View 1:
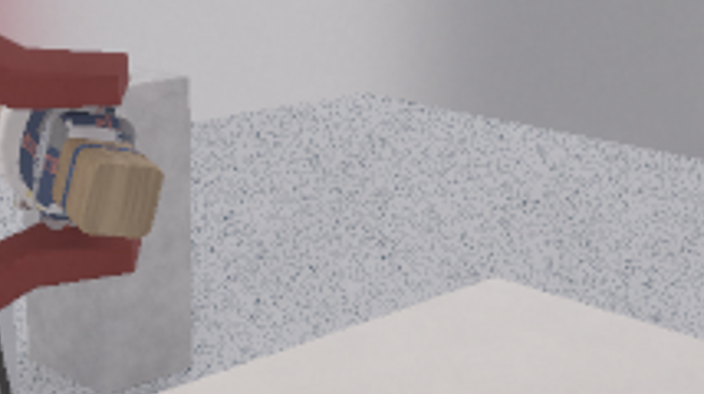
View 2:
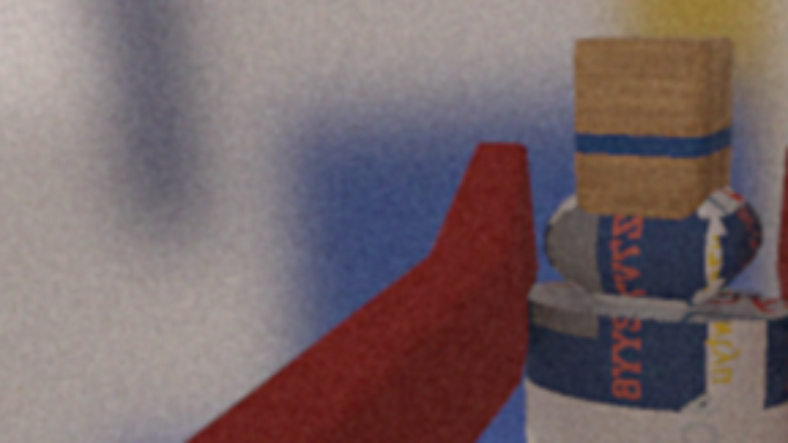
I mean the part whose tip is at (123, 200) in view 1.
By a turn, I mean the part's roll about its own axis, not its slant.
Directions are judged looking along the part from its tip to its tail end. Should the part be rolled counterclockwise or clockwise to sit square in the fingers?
Counterclockwise
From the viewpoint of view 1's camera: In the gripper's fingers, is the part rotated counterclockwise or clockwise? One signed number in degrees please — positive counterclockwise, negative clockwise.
-18
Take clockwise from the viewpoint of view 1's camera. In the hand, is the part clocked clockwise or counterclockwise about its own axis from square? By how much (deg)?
Clockwise, 18 degrees
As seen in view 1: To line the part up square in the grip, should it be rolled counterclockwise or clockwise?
Counterclockwise
